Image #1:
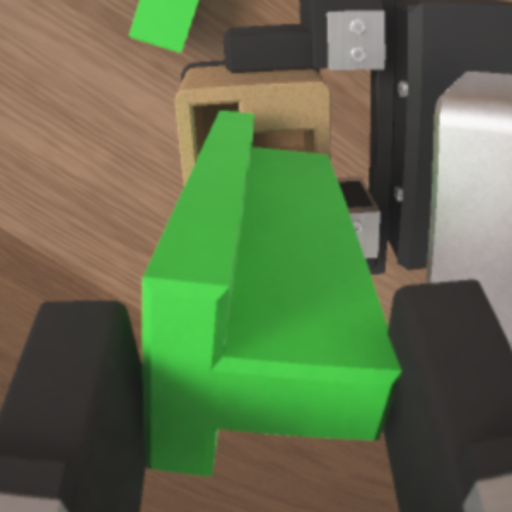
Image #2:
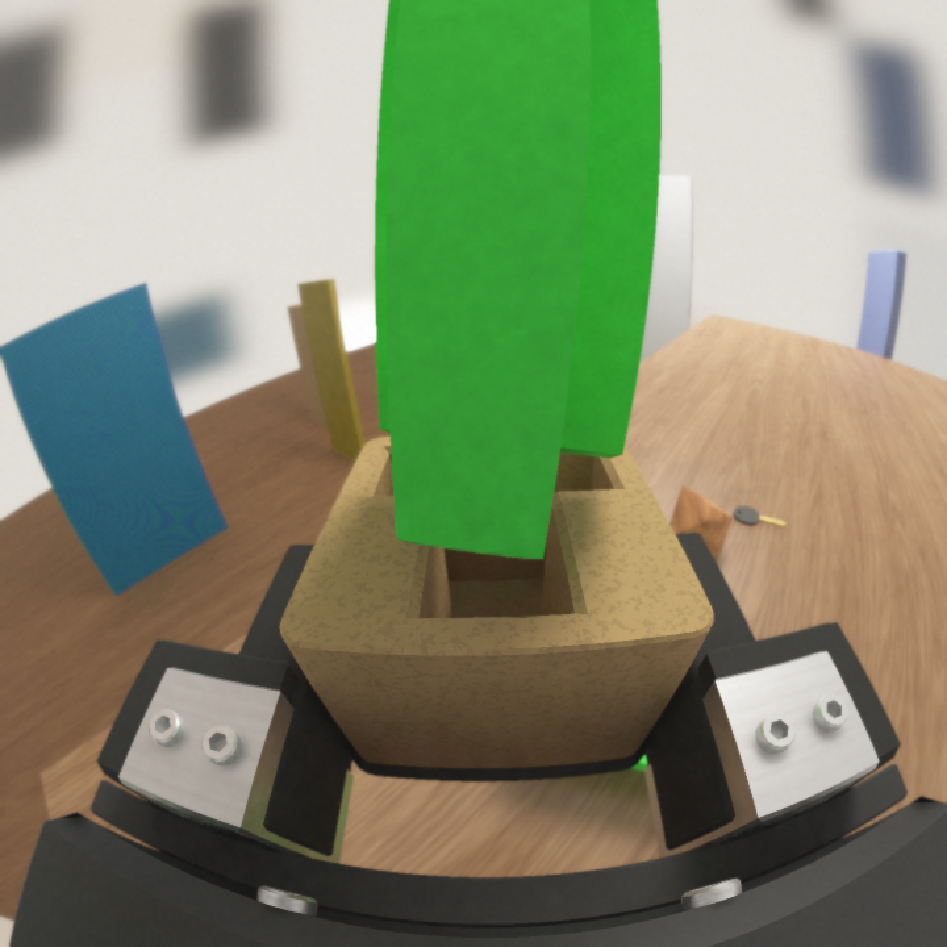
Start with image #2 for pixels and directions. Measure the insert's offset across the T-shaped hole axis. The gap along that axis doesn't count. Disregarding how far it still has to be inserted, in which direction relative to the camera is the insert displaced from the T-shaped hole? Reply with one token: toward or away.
toward

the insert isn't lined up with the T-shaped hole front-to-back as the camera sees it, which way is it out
forward, toward the camera

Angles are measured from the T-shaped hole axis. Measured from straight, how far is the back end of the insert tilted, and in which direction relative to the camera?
3°, away from the camera

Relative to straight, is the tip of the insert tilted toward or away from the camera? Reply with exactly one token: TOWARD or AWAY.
TOWARD

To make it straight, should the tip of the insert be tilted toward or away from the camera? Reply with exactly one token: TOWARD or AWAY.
AWAY

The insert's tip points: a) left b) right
a

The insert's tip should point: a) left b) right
b

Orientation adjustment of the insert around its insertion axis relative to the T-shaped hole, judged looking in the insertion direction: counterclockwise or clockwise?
counterclockwise

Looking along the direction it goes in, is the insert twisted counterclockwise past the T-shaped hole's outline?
No.

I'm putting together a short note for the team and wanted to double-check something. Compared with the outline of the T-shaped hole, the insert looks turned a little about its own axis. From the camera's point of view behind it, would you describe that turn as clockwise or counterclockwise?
Clockwise
